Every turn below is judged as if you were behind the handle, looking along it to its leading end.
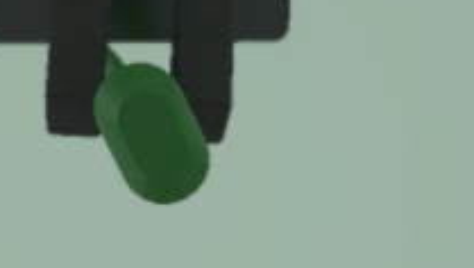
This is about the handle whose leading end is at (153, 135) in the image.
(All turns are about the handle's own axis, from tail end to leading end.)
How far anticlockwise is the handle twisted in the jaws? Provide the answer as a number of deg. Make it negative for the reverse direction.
-30
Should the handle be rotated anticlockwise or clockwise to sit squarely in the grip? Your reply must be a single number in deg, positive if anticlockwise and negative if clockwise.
+30
